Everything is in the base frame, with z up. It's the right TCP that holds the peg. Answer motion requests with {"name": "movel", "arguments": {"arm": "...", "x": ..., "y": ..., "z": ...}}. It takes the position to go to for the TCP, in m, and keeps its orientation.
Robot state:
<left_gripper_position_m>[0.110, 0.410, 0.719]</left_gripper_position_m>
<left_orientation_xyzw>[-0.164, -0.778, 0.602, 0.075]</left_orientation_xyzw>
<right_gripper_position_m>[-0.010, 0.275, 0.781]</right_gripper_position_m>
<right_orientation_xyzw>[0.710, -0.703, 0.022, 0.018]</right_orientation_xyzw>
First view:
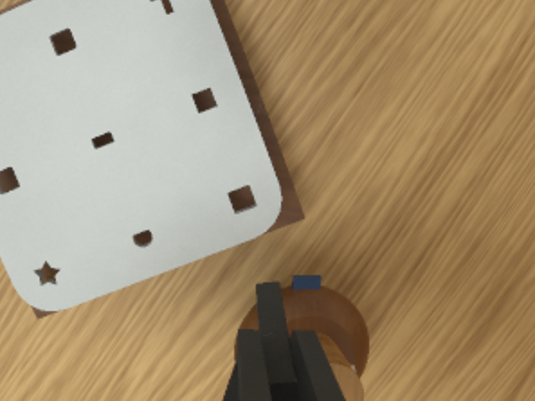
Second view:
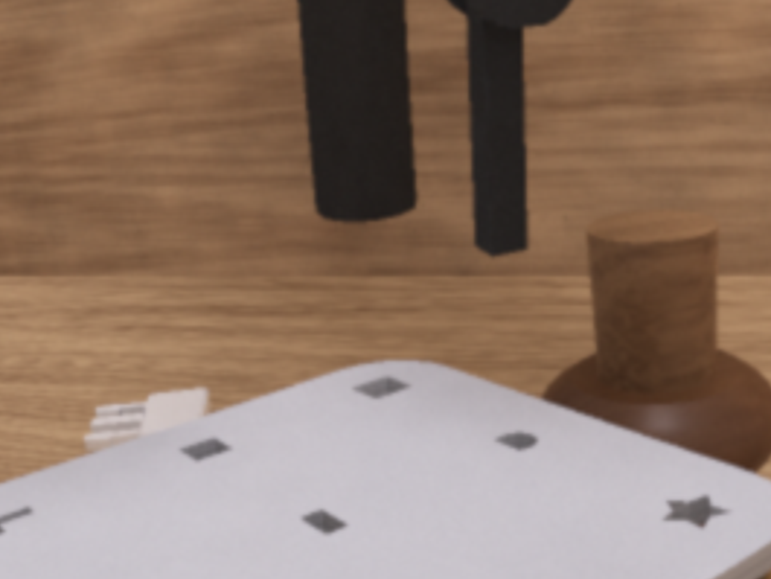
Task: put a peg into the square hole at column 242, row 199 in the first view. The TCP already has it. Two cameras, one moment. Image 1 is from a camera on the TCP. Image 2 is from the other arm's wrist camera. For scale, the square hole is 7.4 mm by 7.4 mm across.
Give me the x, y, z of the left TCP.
[0.110, 0.410, 0.719]
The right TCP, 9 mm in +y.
{"name": "movel", "arguments": {"arm": "right", "x": -0.010, "y": 0.284, "z": 0.781}}
